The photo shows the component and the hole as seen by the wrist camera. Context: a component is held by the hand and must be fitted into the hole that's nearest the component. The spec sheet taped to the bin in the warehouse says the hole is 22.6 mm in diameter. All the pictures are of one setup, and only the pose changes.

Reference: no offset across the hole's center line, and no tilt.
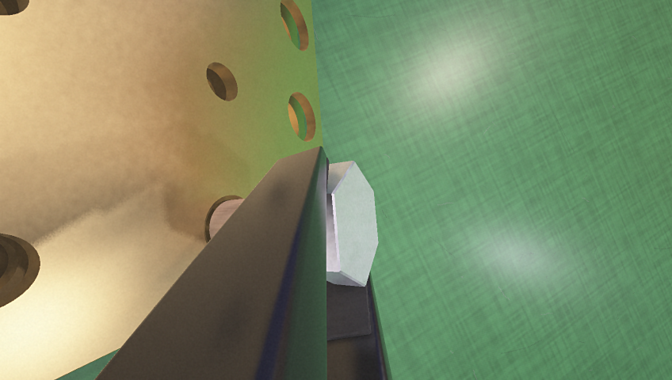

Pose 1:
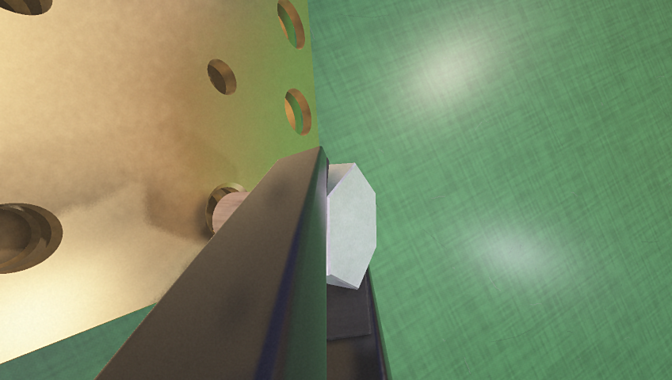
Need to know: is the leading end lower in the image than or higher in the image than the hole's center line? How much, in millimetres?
lower, 3 mm

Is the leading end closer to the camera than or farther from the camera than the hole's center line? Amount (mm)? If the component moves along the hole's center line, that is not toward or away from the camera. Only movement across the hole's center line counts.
closer, 3 mm

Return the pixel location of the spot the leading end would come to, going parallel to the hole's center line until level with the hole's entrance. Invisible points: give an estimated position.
(226, 218)

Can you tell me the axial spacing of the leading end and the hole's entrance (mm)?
6 mm
